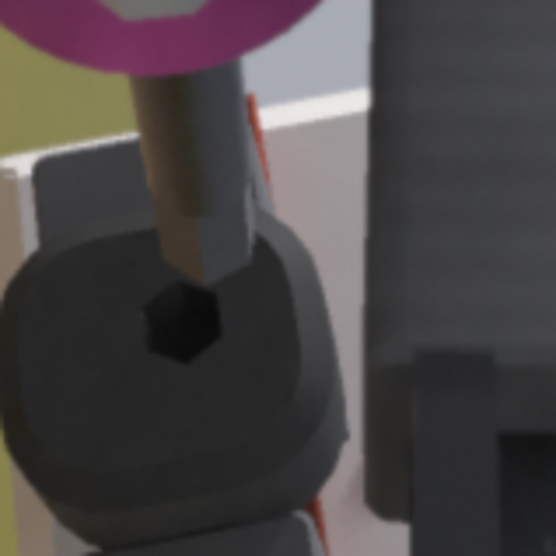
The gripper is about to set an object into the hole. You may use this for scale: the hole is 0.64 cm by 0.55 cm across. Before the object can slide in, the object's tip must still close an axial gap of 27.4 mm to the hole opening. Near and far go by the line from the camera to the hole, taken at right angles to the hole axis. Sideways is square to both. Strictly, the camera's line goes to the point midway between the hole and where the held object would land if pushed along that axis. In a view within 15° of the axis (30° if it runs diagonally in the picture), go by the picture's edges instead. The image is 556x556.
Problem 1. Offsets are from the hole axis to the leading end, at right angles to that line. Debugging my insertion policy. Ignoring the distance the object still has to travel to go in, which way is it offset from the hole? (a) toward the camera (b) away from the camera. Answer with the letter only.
a
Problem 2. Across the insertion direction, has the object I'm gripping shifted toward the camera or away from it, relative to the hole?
It has shifted toward the camera.
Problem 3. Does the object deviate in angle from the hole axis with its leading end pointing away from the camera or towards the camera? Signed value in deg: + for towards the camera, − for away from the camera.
3
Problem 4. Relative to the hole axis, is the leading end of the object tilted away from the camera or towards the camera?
Towards
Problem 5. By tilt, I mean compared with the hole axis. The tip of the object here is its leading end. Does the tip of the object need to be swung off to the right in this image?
Yes.
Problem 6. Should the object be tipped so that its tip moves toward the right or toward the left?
Its tip should move toward the right.
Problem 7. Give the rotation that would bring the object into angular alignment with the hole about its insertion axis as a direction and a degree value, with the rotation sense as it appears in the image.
anticlockwise 11 deg
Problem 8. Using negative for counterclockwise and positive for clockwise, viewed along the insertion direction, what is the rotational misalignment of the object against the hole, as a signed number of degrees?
+11°
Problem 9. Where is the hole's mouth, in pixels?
[181, 321]
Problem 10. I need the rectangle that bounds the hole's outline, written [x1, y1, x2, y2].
[141, 280, 222, 363]
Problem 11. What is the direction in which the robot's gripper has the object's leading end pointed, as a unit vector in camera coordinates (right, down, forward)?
[-0.02, 0.60, 0.80]
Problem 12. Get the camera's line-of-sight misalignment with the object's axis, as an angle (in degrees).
24 deg
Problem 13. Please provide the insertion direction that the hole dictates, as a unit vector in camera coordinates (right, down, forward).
[0.04, 0.53, 0.85]
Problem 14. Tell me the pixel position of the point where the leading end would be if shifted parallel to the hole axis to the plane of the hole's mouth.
[254, 367]
